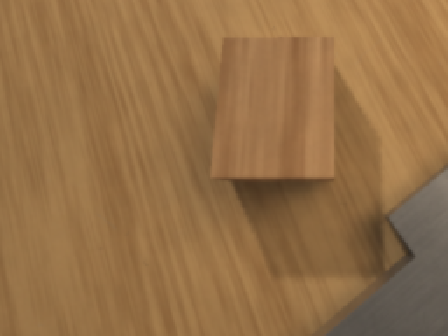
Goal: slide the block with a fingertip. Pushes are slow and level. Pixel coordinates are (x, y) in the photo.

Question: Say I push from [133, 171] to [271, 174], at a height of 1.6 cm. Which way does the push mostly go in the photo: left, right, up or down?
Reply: right

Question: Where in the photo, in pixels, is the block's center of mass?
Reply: [280, 111]

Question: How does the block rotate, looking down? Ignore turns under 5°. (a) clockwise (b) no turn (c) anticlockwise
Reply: c
